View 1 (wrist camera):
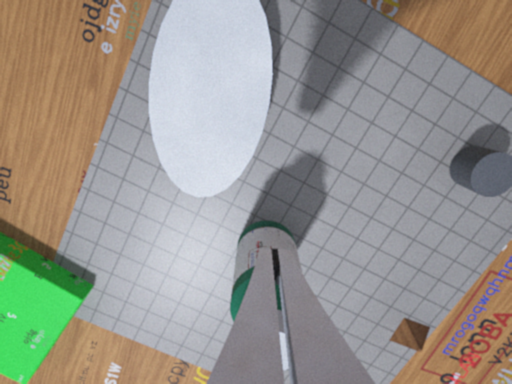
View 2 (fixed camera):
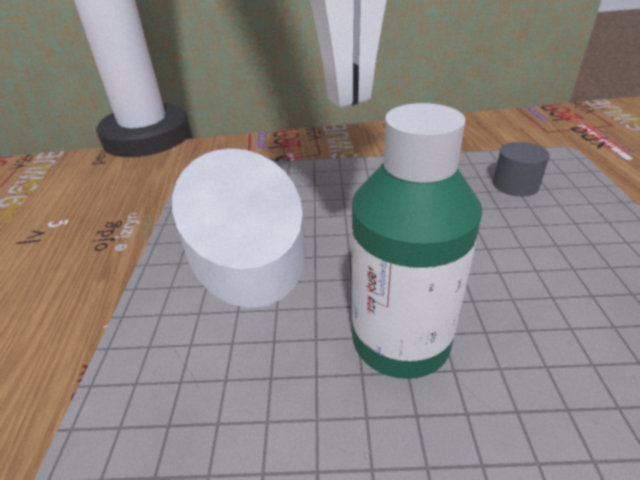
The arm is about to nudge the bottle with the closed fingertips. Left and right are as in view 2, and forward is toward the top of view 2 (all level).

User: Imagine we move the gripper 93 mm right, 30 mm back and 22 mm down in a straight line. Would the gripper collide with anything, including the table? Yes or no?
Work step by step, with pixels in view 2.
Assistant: Path of the gripper's tip: (349, 101) to (568, 167)
Height above the table: 113 mm to 90 mm
Nothing is in the way.
Answer: No
